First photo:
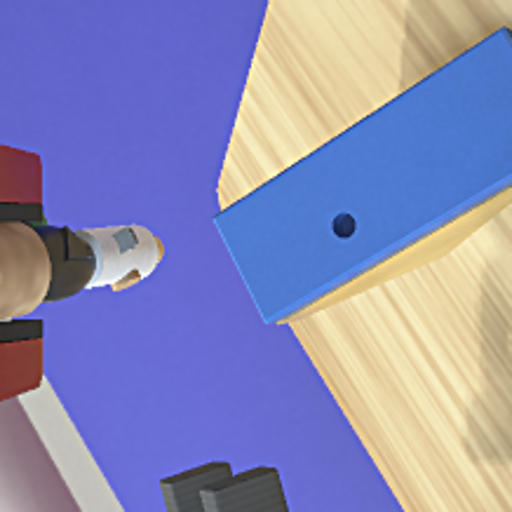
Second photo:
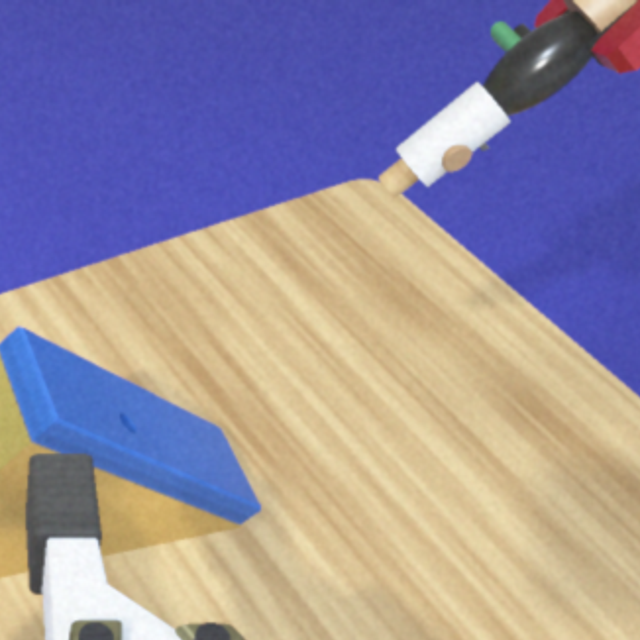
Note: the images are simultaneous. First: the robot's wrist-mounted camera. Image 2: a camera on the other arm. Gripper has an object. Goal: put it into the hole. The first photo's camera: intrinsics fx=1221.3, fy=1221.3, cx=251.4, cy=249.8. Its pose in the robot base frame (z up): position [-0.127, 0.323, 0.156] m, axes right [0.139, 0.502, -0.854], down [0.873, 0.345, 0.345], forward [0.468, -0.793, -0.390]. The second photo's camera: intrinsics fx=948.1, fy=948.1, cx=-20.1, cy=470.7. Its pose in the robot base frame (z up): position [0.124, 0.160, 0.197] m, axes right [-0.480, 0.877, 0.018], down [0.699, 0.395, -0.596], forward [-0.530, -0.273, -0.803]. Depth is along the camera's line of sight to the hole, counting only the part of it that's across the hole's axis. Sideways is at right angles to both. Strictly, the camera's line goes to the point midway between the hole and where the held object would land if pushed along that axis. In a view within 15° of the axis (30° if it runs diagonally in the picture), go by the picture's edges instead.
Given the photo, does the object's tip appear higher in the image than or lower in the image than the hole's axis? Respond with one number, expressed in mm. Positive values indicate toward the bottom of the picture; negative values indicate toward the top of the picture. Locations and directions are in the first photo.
2.3

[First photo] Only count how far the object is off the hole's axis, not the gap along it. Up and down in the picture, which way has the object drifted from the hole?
Down

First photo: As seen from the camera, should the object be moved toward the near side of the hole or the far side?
near

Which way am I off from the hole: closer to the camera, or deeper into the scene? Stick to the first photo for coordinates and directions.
Deeper into the scene.

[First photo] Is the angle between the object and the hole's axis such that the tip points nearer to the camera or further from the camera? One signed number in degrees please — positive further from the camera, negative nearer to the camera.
0
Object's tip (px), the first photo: (151, 249)
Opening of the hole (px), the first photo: (343, 225)
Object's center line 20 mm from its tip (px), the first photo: (80, 259)
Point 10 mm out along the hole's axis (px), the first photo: (324, 226)
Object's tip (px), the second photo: (386, 187)
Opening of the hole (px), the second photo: (128, 423)
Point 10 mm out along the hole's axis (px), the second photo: (162, 395)
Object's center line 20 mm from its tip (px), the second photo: (491, 103)
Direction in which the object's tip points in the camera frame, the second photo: [-0.65, 0.55, 0.53]
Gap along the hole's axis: 67.9 mm
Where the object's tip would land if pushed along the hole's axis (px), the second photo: (112, 415)
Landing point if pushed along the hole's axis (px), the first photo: (323, 237)

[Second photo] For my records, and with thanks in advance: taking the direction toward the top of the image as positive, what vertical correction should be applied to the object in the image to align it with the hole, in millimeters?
-3.4 mm
